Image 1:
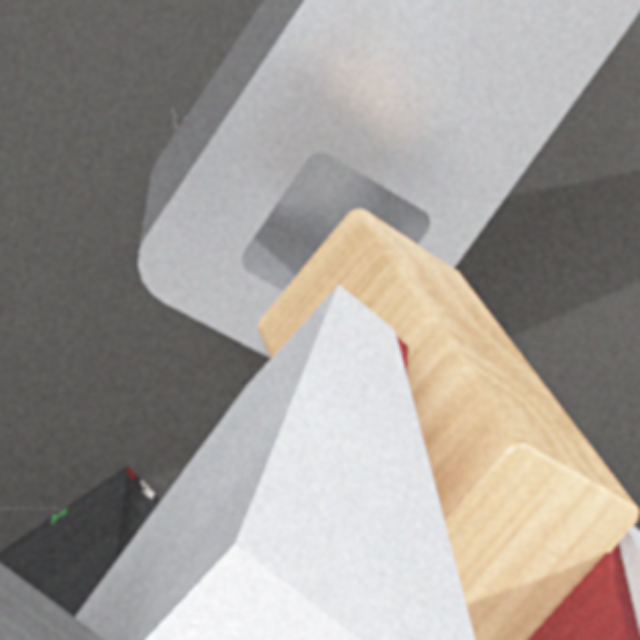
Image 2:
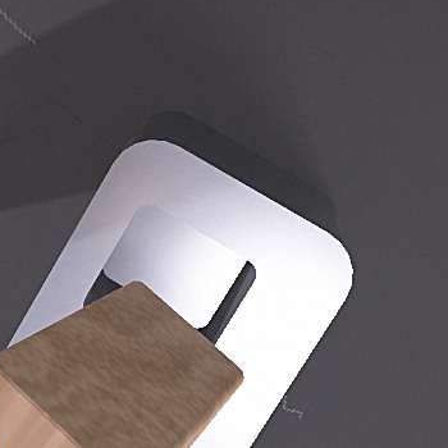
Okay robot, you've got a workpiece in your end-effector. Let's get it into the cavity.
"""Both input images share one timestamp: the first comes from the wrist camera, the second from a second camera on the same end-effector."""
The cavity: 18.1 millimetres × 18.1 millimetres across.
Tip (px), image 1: (361, 300)
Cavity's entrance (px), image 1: (336, 241)
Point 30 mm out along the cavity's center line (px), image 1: (363, 362)
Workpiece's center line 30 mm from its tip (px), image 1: (474, 487)
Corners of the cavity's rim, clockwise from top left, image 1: (316, 146), (437, 218), (356, 331), (234, 264)
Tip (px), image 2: (149, 378)
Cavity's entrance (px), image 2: (168, 290)
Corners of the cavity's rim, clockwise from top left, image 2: (143, 199), (262, 269), (193, 379), (77, 310)
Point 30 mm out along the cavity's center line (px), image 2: (145, 372)
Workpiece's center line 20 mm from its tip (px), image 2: (83, 430)
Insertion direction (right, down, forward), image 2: [0.19, -0.14, 0.97]
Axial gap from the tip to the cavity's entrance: 23 mm
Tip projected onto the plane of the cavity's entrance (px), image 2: (166, 314)
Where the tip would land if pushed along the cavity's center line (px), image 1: (341, 216)

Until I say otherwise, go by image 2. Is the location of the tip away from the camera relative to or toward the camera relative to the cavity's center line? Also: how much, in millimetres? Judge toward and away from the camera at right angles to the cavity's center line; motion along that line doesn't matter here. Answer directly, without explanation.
Away, 3 mm

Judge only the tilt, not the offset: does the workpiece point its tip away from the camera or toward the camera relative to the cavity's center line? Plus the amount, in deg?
Away, 2°

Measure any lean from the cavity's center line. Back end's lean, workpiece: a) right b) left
b

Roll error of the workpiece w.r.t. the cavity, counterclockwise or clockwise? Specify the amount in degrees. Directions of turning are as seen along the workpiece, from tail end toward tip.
Clockwise, 6°

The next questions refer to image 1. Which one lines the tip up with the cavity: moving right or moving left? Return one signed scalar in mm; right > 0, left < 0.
-1
